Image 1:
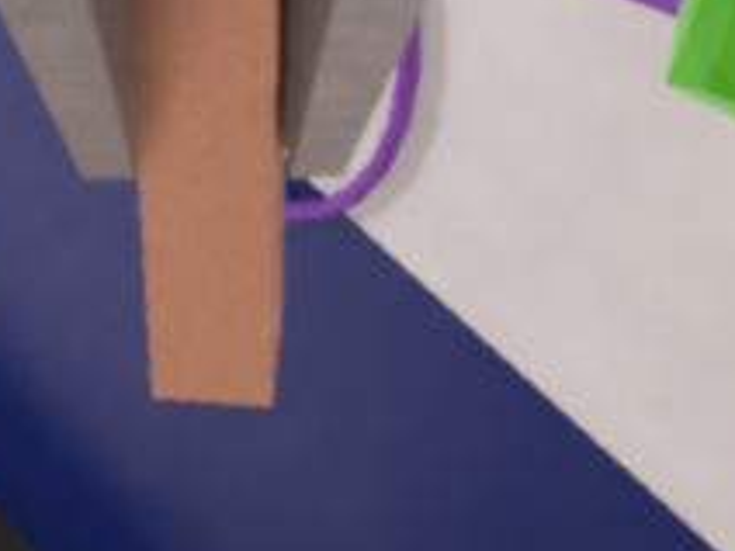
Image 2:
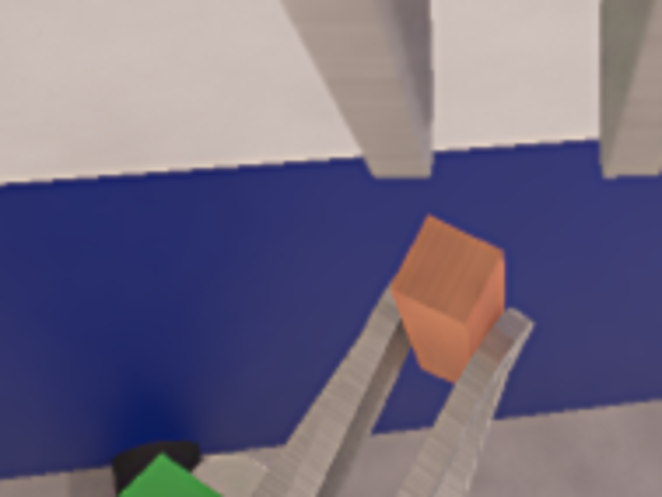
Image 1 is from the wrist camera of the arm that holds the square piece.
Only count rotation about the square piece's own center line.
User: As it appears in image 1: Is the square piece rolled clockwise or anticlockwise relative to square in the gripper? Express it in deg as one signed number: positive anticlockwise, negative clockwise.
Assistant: -7

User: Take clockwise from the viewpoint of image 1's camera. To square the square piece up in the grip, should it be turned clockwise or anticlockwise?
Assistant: Anticlockwise
